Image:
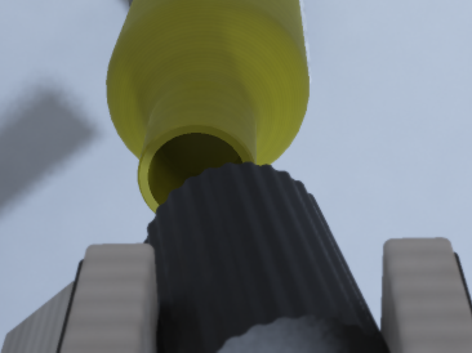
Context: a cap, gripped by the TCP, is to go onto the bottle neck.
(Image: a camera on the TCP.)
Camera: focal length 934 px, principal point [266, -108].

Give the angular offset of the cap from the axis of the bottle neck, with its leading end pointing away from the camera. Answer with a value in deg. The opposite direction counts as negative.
1

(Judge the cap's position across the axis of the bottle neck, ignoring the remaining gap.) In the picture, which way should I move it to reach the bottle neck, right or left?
left

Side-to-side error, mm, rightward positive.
6.0 mm

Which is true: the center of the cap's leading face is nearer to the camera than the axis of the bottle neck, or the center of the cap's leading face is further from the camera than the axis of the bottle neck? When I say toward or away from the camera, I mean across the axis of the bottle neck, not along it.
Nearer

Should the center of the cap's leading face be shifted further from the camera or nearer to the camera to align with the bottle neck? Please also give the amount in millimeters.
Further, 1.1 mm

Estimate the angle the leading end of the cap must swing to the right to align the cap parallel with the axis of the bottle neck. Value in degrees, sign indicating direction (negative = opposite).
12

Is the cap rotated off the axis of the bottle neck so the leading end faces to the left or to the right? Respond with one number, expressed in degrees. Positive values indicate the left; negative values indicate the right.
12
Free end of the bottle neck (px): [196, 177]
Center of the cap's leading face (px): [235, 246]
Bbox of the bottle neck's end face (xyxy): [137, 122, 256, 231]
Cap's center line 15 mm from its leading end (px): [258, 323]
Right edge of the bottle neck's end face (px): [256, 182]
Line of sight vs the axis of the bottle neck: 30 deg
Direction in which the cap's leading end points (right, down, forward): [-0.21, -0.21, 0.95]
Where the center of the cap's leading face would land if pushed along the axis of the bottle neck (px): [238, 173]
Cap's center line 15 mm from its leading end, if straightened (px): [231, 325]
